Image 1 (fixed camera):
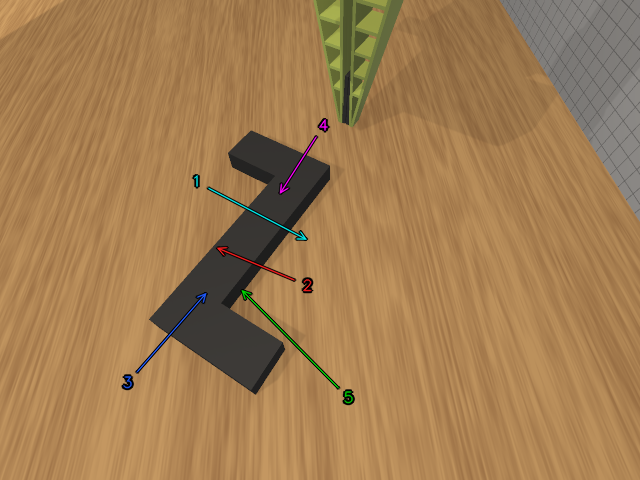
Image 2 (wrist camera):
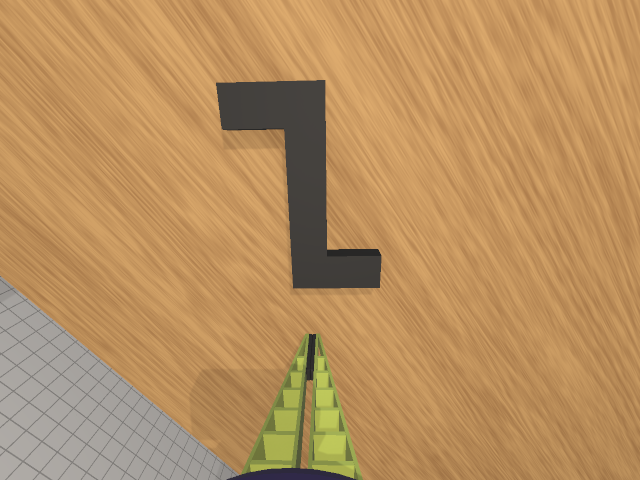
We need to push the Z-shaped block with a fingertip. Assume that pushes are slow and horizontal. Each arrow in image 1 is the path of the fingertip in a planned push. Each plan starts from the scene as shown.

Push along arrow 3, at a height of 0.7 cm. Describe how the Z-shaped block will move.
It slides along with almost no turn.

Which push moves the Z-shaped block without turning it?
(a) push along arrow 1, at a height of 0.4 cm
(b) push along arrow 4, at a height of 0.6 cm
(b)

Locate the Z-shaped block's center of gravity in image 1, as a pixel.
[252, 239]
